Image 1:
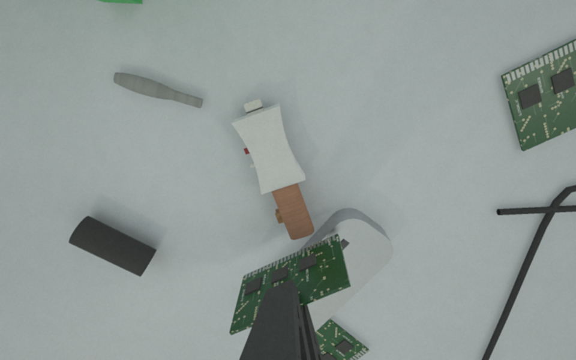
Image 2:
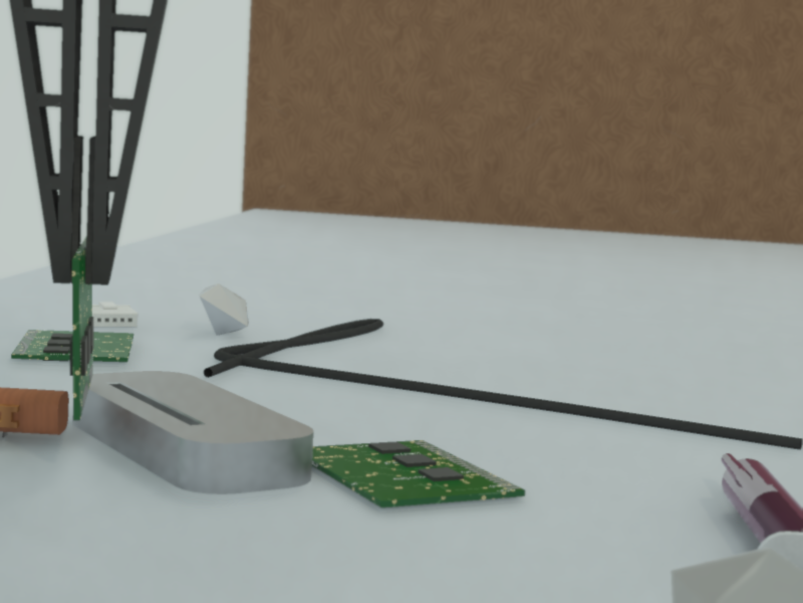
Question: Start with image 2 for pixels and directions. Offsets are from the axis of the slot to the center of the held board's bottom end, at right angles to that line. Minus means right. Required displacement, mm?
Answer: -17.4 mm
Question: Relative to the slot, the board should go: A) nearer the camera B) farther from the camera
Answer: B
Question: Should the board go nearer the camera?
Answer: No
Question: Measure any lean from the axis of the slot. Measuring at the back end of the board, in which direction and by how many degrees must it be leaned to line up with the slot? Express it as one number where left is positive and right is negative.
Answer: -2°
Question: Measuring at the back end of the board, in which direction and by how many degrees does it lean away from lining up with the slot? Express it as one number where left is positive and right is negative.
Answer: +2°
